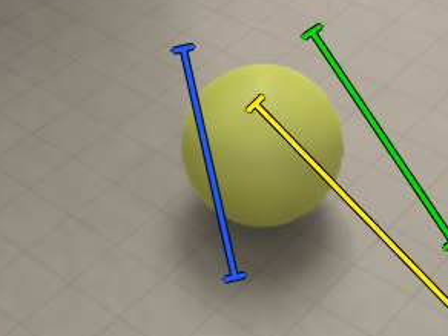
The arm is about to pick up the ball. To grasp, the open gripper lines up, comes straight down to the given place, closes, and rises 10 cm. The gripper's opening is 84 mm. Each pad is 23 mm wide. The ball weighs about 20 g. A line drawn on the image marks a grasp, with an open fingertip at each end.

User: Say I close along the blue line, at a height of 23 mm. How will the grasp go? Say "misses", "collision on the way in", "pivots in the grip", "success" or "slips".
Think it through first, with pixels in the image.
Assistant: Open fingertips: [183, 48] and [234, 277]
Way in: clear.
The fingers overlap it by 17 mm from their tips.
Width at the pads: 37 mm
Once gripped, the pads press on it about 15° from head-on.
Weight: about 20 g
Center of mass: [261, 145], 11 mm horizontally from the middle of where it's gripped
The pads can hold that.
Answer: success
